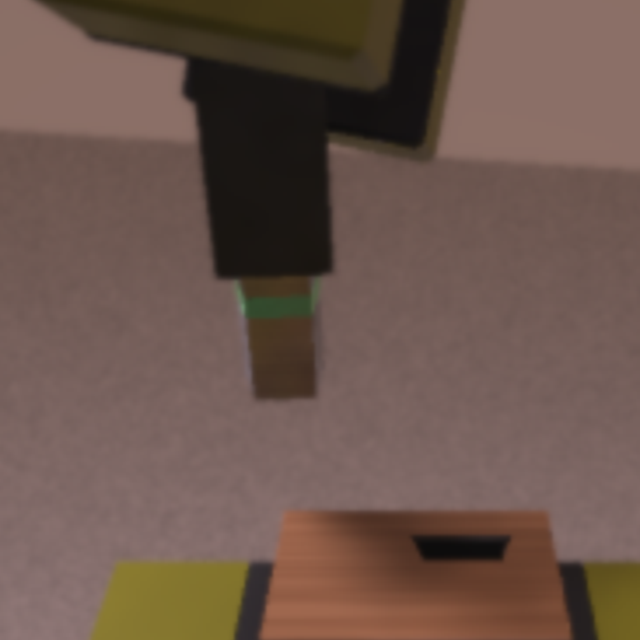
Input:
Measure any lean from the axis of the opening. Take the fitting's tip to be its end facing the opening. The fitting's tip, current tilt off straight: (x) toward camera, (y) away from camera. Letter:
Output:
y
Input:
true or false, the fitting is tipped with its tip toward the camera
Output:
false
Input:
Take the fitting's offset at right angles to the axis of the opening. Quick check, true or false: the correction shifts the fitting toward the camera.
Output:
True
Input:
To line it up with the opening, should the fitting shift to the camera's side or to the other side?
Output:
the camera's side
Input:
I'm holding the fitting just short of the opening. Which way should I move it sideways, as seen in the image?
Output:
Right.
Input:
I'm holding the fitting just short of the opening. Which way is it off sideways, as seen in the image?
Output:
Left.
